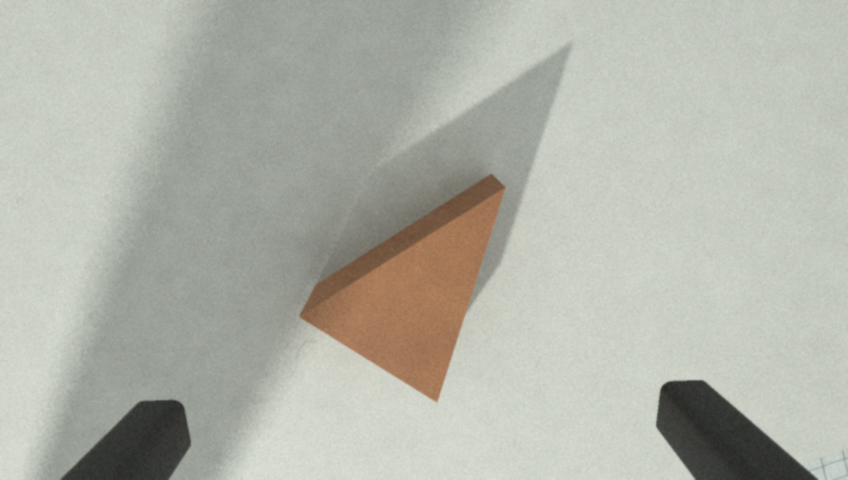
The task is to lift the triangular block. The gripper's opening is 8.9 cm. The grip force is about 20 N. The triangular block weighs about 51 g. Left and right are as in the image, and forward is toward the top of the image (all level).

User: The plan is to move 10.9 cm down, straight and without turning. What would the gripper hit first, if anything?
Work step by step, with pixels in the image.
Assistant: Path of the gripper's tip: [424, 416] to [418, 246]
Height above the table: 9.4 cm to -1.6 cm
After 9.4 cm, a finger hits the table at [542, 239].
Answer: The table

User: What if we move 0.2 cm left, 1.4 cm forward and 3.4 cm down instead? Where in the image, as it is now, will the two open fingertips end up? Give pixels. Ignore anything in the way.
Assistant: [232, 288] and [589, 275]

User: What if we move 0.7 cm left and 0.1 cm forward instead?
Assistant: [150, 421] and [623, 403]

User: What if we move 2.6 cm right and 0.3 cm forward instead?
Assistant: [325, 409] and [793, 391]

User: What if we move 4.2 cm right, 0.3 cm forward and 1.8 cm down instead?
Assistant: [412, 360] and [804, 345]
